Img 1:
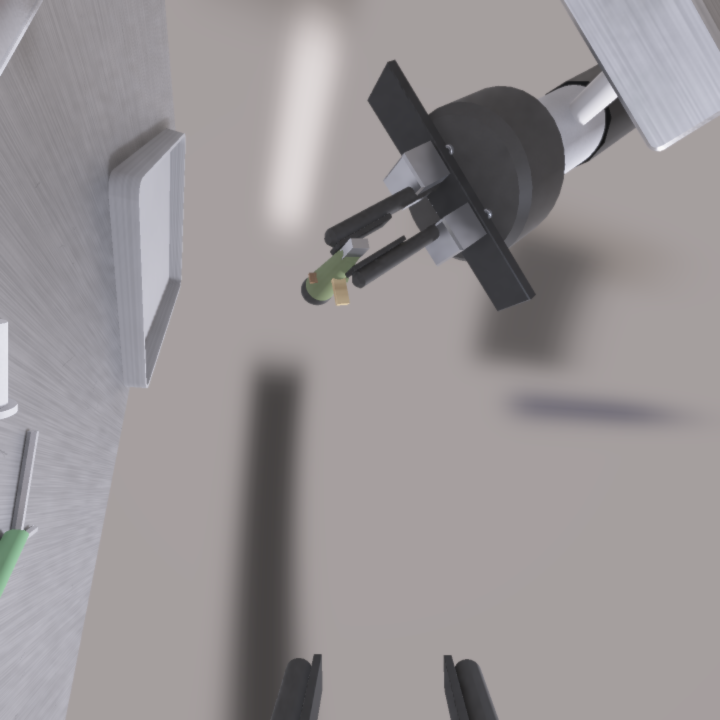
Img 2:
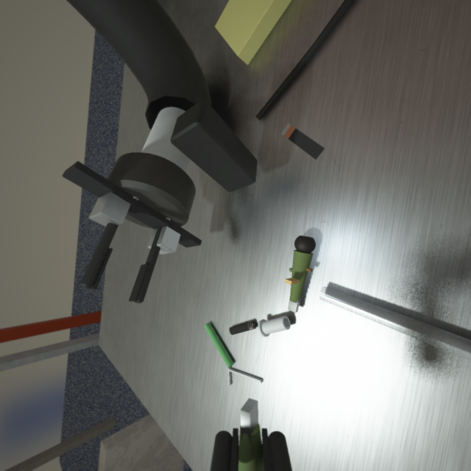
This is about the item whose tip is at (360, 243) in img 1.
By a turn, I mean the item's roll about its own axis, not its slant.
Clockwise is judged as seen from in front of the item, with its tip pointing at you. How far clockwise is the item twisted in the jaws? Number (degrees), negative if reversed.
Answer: +26

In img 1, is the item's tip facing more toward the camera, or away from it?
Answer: Toward

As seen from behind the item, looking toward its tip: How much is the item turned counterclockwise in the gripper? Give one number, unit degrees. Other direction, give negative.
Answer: +26

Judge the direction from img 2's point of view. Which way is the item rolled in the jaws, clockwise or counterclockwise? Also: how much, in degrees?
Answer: 26 degrees clockwise

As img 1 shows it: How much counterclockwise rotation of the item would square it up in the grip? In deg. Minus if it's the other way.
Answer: +26
